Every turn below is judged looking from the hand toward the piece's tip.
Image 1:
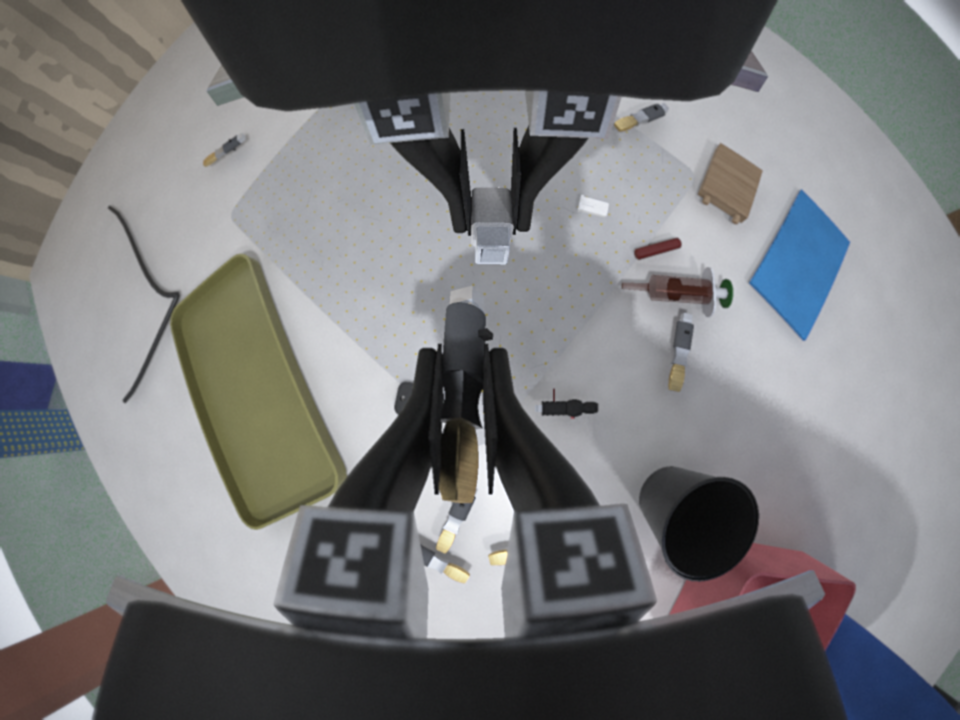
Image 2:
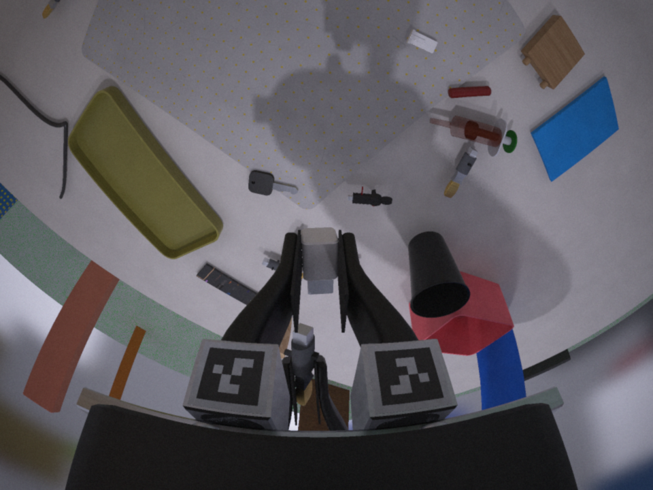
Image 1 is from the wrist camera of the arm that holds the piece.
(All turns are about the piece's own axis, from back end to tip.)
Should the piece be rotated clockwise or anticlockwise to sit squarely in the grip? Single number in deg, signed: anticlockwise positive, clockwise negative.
-29.1
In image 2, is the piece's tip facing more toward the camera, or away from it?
Toward
